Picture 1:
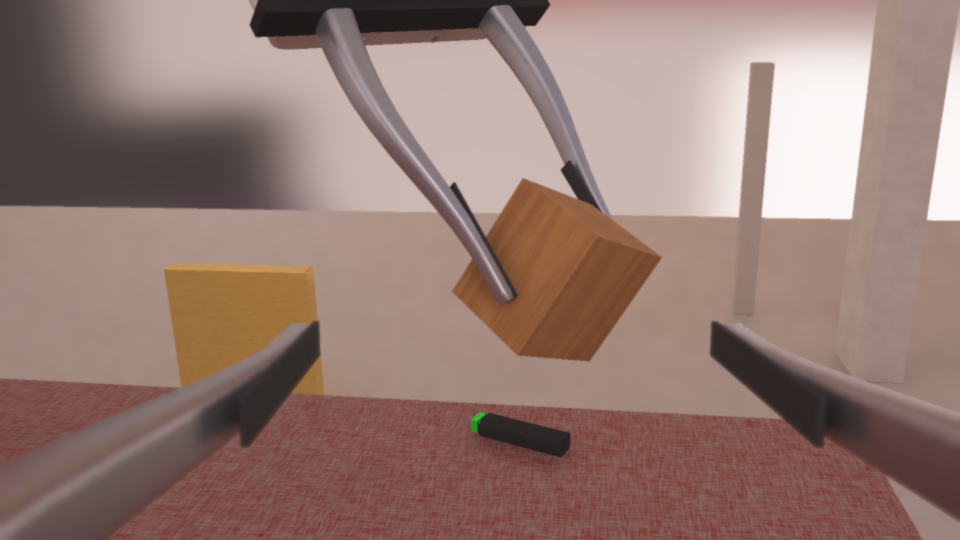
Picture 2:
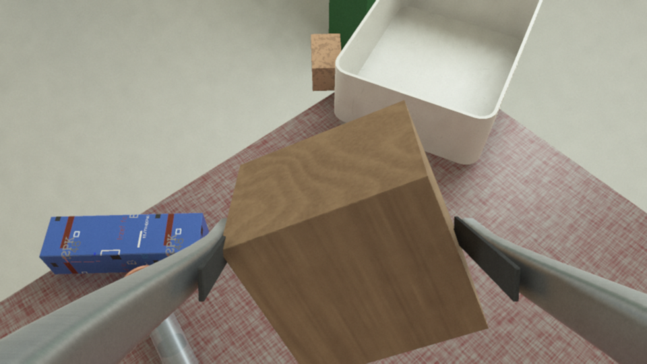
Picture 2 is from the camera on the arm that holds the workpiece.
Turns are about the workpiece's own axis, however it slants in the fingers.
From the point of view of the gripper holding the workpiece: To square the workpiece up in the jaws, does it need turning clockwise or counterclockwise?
clockwise
